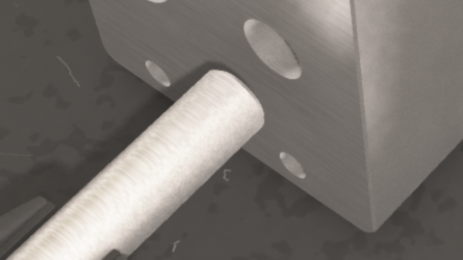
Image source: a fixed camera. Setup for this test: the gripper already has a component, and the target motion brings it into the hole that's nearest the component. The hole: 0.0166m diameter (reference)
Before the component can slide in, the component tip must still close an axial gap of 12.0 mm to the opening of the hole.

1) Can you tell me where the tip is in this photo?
[239, 95]
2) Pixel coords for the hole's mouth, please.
[272, 49]
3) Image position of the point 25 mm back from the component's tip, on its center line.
[157, 173]
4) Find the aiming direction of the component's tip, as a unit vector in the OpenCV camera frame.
[0.61, -0.65, 0.44]
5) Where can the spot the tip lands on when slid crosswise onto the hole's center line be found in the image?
[234, 84]
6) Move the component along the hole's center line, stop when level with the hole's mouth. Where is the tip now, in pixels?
[276, 60]
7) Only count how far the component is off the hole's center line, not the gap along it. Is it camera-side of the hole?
No.
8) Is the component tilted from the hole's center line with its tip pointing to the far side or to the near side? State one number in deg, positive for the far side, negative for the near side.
-1
